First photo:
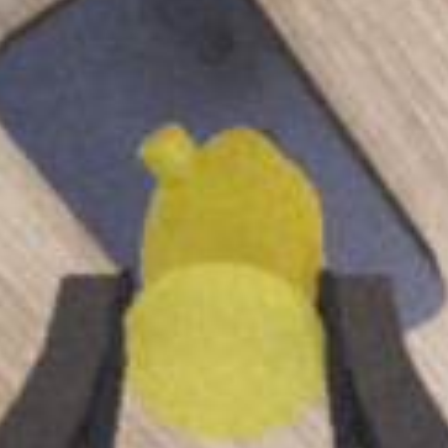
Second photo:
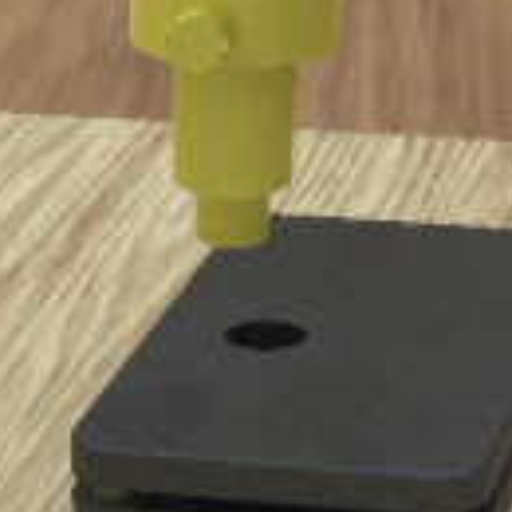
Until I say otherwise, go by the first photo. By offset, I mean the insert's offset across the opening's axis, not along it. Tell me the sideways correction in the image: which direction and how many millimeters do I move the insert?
Right, 2 mm
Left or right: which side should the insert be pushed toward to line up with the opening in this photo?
right
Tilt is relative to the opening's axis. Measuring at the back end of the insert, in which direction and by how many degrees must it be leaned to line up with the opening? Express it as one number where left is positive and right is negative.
-2°
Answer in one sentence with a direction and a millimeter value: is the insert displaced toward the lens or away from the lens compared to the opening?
It is displaced 7 mm toward the lens.
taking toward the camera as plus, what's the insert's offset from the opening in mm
+7 mm
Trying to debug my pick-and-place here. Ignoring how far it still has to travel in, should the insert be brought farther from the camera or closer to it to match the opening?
Farther
